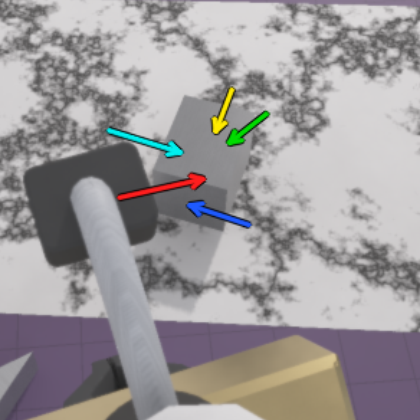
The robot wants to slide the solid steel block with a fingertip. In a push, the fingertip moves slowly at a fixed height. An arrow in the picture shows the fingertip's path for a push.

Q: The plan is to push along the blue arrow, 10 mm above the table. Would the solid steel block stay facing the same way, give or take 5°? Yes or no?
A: No
